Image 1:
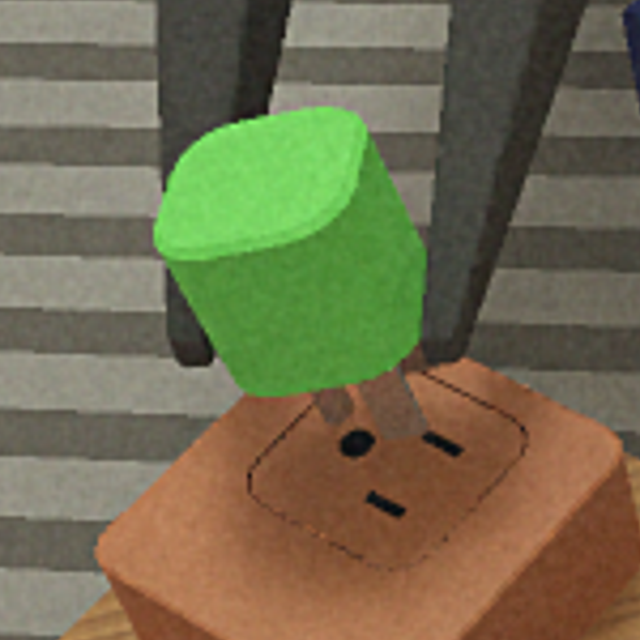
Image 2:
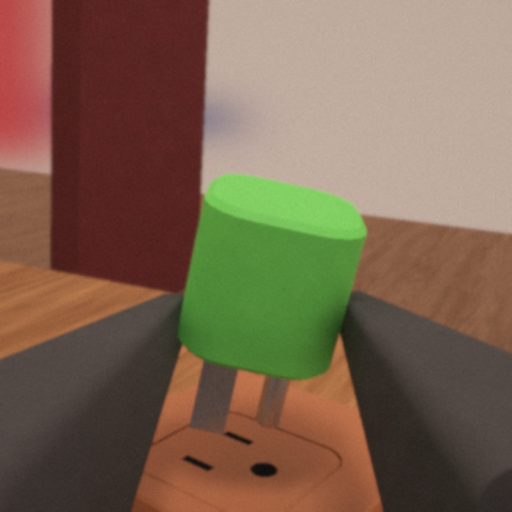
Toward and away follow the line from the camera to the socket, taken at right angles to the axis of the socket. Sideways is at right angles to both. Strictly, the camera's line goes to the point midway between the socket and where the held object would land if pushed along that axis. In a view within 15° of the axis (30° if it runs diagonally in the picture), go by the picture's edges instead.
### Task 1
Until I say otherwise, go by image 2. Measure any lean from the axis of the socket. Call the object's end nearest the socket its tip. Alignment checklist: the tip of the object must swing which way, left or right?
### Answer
right

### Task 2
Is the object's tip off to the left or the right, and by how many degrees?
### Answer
The left, 9°

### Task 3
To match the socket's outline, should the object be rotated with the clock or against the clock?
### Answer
with

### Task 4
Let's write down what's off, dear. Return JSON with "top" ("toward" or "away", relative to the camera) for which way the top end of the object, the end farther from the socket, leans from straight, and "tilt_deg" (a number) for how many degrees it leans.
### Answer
{"top": "toward", "tilt_deg": 5}

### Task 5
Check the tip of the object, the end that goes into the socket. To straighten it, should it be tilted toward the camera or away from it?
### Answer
Toward the camera

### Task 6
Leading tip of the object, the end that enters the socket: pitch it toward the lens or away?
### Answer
Toward the lens

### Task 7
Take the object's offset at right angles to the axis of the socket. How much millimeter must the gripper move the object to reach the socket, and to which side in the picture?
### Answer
1.0 mm to the right

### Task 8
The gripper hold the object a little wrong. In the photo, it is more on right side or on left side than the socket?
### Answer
Left side

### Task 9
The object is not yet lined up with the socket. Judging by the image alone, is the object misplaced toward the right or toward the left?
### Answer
Toward the left

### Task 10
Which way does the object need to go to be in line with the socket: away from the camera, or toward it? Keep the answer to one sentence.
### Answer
It needs to go away from the camera.
